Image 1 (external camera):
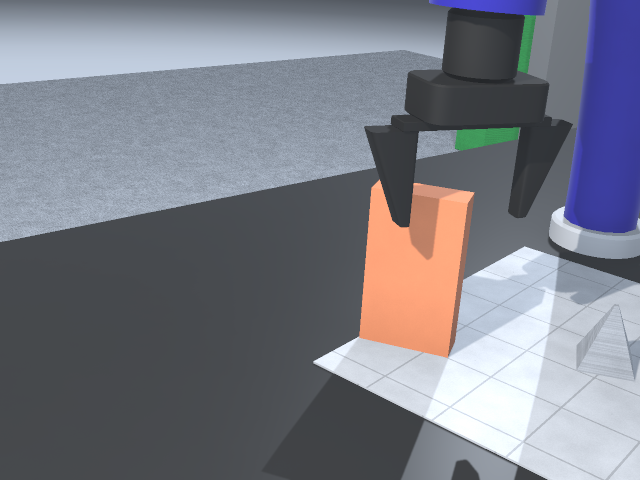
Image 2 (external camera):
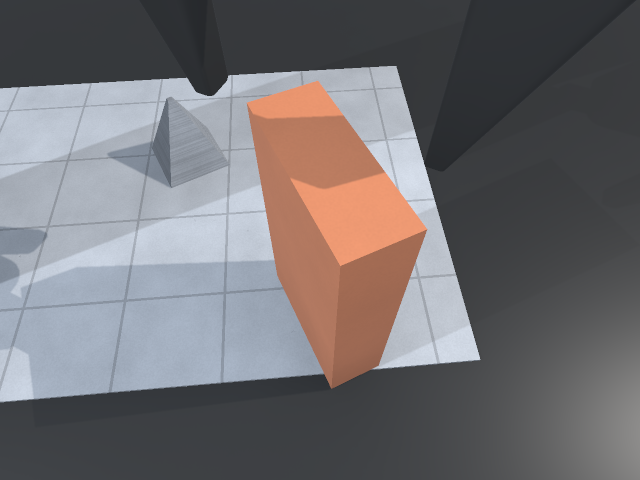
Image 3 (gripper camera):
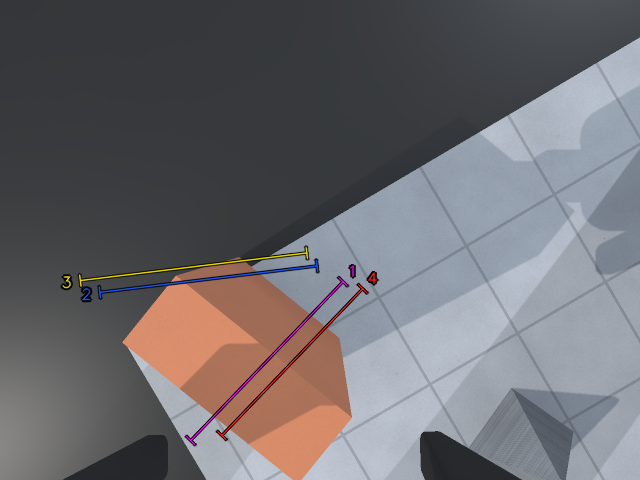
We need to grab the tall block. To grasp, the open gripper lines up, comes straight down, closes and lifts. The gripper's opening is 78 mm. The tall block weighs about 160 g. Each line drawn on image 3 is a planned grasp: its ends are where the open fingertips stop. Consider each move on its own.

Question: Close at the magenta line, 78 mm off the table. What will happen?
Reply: It's held firmly, and lifts cleanly.

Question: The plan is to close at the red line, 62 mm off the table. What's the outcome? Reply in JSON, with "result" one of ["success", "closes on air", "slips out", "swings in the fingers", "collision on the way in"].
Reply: {"result": "success"}

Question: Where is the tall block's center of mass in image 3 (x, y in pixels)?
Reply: [260, 339]
